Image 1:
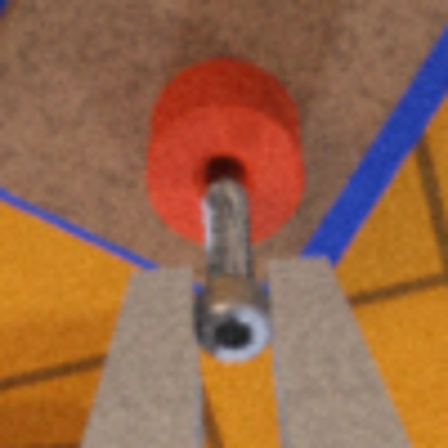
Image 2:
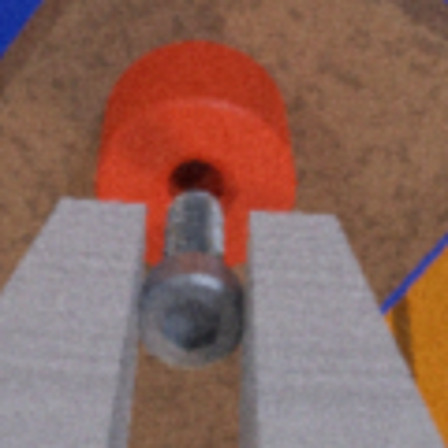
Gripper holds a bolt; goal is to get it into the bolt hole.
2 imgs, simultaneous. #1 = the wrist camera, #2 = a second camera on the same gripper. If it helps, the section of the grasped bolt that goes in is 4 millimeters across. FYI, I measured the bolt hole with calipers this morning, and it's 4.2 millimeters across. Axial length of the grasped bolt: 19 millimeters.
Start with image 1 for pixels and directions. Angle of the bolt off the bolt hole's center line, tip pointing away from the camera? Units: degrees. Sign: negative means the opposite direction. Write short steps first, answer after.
Tip at (226, 198)
10 mm back along its center line: (230, 266)
If it were straight, that would be at (226, 250)
The difference has a component of 16.4 px farther from the camera
At about 10.47 px/mm, that's 16.4 / 10.47 = 1.6 mm
Its rear end leans asin(1.6 / 10) = 9° that way, so its tip points closer to the camera
So: -9

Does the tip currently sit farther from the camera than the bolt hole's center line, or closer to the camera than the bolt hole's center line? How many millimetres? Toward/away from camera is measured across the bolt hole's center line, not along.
0.0 mm
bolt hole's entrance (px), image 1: (225, 179)
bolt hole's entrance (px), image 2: (195, 190)
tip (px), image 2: (195, 216)
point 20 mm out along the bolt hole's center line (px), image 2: (196, 342)
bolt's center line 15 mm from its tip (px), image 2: (192, 298)
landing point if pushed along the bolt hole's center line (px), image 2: (194, 190)
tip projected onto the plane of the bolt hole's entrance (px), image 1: (226, 179)
